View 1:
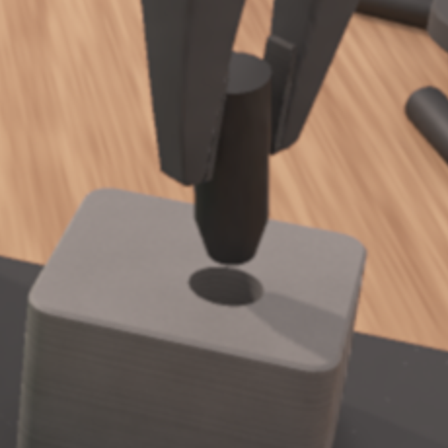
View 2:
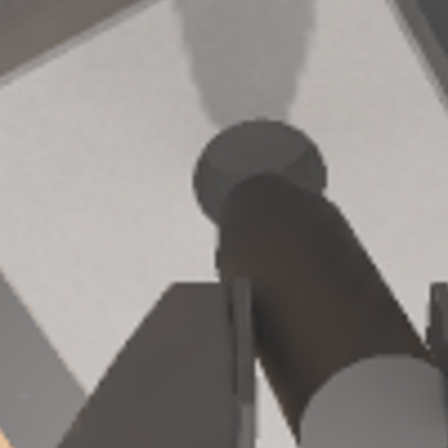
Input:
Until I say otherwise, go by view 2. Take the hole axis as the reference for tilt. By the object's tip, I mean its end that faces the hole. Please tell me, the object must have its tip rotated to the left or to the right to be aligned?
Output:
To the right.
